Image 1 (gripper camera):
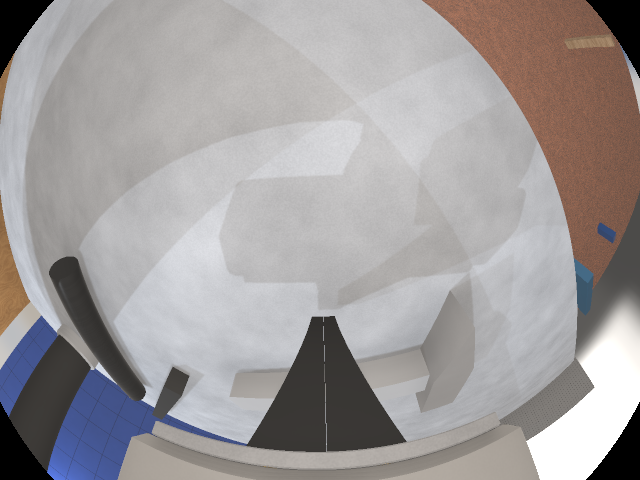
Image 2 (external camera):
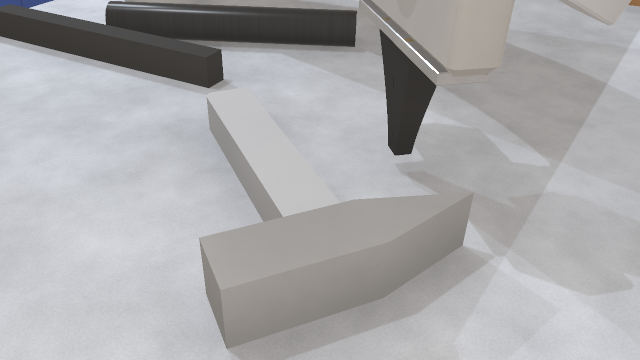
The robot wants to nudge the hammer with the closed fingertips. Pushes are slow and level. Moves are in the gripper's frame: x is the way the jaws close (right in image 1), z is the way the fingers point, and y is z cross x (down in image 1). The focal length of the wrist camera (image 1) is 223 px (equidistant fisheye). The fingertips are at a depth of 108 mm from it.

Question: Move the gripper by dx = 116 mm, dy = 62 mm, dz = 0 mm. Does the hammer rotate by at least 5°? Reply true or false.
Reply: true
